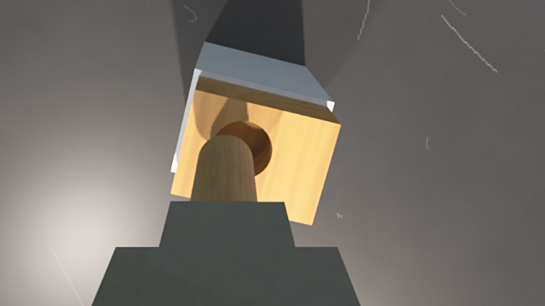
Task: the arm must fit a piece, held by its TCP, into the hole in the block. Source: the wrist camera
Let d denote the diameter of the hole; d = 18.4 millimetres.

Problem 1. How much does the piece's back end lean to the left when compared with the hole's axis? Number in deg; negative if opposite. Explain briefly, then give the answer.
Tip at (225, 161)
30 mm back along its center line: (224, 195)
If it were straight, that would be at (224, 196)
The difference has a component of 0.4 px to the left
At about 4.12 px/mm, that's 0.4 / 4.12 = 0.1 mm
Its back end leans asin(0.1 / 30) = 0° that way
Answer: 0

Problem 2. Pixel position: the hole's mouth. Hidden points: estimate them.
(242, 150)

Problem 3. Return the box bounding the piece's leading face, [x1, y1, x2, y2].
[197, 134, 252, 187]

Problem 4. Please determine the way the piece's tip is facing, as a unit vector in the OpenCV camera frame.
[-0.03, -0.23, 0.97]

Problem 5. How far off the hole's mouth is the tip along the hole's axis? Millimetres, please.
9.2 mm

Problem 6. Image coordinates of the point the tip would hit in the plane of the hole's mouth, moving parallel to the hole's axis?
(225, 152)

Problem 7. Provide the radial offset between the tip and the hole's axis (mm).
5.1
